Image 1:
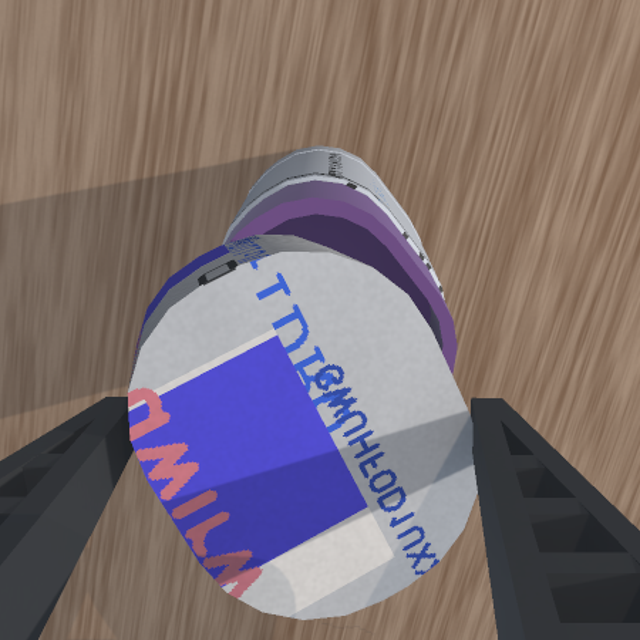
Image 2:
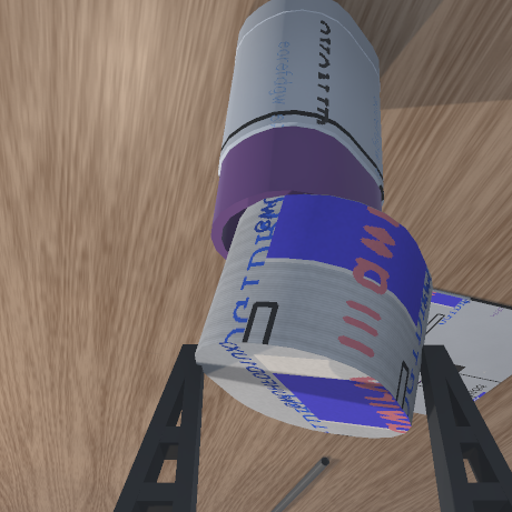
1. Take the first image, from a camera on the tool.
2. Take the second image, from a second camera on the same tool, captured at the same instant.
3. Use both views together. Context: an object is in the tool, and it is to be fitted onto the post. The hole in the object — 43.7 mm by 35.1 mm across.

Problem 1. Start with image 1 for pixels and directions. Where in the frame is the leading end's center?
(283, 387)
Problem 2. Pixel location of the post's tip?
(334, 329)
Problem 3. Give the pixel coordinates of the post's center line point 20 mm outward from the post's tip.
(335, 372)
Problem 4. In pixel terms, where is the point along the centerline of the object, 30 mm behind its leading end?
(314, 444)
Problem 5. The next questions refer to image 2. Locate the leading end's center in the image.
(336, 258)
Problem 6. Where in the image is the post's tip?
(298, 251)
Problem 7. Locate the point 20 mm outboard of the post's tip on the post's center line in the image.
(294, 327)
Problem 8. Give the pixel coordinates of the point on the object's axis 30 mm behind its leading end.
(304, 392)
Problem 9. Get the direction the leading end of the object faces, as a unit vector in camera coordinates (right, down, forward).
[0.25, -0.85, 0.47]
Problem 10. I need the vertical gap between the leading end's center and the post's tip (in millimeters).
6.6 mm
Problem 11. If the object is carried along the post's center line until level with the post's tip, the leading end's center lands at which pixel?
(336, 234)
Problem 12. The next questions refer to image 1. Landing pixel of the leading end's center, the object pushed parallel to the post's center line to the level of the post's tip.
(285, 372)
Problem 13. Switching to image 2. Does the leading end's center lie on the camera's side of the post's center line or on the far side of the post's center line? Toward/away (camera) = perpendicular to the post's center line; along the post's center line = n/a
Camera's side
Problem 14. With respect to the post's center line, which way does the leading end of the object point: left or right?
Right
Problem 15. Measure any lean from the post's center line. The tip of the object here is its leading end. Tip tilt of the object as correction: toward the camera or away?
As correction, the tip should be tilted 6.8° away from the camera.
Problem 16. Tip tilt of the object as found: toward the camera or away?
As found, the tip is tilted 6.8° toward the camera.
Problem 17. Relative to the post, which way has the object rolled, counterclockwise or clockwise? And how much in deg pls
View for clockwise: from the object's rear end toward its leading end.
Clockwise, 13.3°
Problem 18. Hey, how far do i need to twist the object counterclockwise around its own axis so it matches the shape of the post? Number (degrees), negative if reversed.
+13.3
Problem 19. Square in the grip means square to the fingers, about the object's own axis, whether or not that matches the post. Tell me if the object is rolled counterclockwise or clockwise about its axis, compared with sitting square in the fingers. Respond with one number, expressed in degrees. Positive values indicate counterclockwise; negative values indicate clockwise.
+25.5
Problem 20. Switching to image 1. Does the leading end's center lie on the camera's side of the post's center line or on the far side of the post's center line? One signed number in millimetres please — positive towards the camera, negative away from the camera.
-7.9
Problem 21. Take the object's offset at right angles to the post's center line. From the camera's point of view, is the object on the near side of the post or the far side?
The far side.
